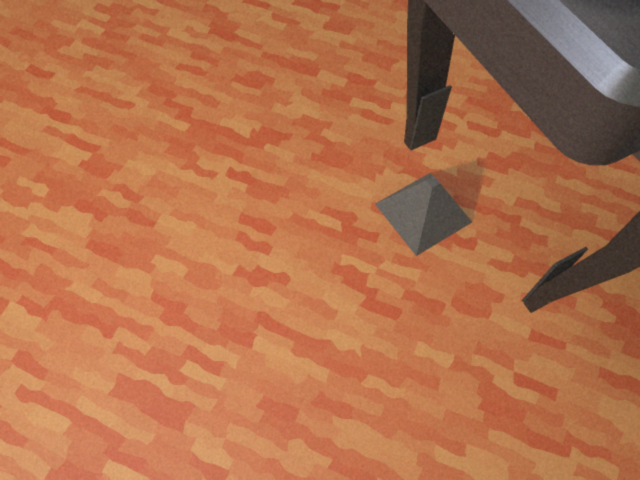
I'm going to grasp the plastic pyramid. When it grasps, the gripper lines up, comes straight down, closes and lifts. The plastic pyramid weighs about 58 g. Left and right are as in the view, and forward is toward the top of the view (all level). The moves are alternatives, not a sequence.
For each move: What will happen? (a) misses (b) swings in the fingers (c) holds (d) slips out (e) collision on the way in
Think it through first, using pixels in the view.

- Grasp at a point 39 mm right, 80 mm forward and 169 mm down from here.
Open fingertips: (428, 194) and (489, 279)
Their height above the table: 28 mm
Way in: a finger hits the plastic pyramid at (436, 179).
Answer: e

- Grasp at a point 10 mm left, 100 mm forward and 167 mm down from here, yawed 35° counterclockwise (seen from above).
Open fingertips: (346, 191) and (443, 232)
Their height above the table: 30 mm
Way in: clear.
Between the pads: nothing. They close 3 mm to the side of it.
Answer: a
